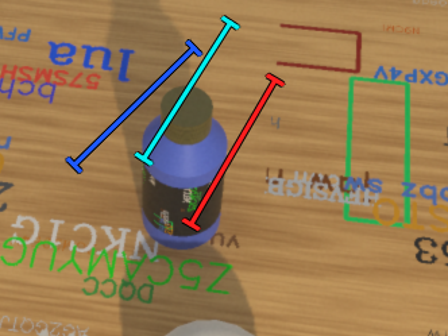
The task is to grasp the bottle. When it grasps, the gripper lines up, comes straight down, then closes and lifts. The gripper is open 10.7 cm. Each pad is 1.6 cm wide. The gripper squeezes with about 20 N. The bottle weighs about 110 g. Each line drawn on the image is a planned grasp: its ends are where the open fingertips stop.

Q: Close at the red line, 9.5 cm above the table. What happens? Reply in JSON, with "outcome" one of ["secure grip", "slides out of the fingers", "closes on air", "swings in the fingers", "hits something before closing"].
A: {"outcome": "closes on air"}
